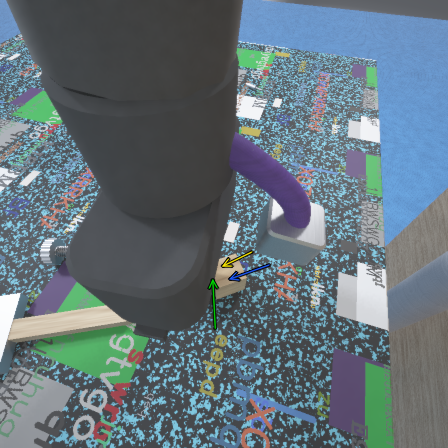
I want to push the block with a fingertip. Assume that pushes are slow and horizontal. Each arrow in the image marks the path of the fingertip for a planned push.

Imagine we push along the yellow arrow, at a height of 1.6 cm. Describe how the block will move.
It slides, and turns counterclockwise by about 50° (seen from above).
